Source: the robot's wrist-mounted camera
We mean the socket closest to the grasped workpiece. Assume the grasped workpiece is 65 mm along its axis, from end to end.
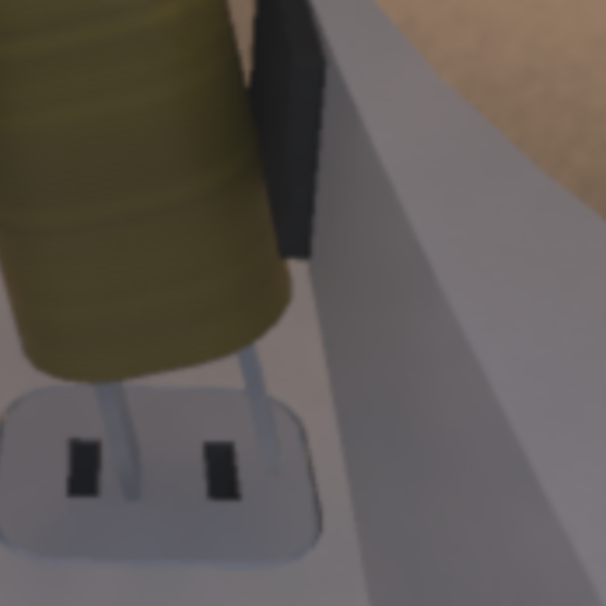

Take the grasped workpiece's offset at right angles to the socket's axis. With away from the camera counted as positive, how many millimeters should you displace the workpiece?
2.9 mm
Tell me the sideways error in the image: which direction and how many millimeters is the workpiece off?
Right, 4.6 mm
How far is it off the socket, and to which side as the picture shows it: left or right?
4.6 mm to the right
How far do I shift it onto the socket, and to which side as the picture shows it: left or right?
4.6 mm to the left
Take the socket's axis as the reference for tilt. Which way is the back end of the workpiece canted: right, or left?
It's canted left.
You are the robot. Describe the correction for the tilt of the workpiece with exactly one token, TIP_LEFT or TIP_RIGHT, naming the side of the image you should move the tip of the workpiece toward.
TIP_LEFT
